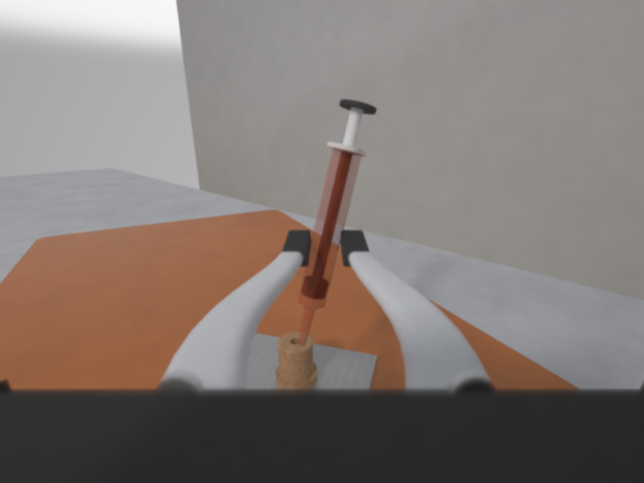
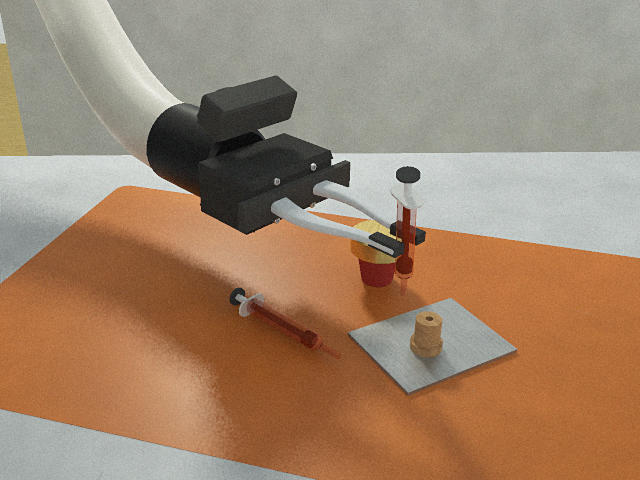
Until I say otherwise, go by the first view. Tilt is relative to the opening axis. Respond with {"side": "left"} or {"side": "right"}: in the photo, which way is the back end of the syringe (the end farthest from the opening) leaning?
{"side": "right"}
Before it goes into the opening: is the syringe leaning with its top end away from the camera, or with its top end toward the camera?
away
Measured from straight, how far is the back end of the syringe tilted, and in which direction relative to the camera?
5°, away from the camera
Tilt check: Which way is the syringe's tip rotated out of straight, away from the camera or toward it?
The tip is rotated 5° toward the camera.
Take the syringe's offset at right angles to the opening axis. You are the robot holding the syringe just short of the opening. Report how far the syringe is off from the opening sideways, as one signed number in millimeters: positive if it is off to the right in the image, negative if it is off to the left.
+2.7 mm
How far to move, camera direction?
18.9 mm away from the camera.
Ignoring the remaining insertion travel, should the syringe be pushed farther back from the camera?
Yes.
